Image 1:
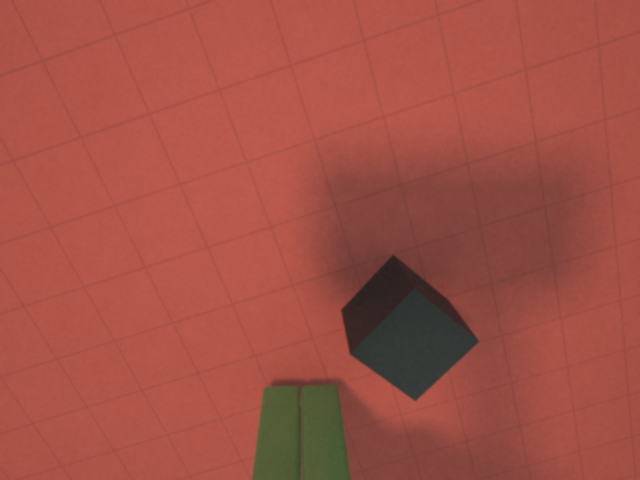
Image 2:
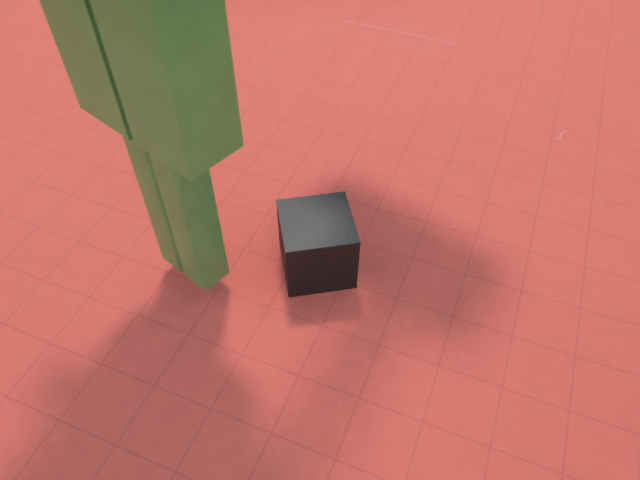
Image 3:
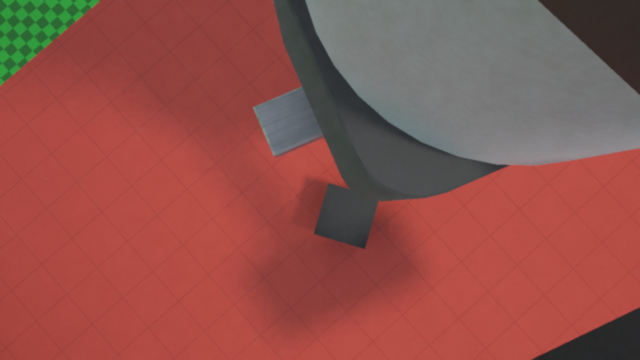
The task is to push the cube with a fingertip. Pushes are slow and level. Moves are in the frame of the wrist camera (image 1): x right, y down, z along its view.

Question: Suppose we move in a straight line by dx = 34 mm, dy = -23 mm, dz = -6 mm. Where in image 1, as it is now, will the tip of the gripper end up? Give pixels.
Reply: (416, 329)

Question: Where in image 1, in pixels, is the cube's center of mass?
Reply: (403, 324)

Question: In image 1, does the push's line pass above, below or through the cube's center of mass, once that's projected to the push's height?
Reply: Below it

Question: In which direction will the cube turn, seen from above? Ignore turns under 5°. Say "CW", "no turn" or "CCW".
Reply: CCW
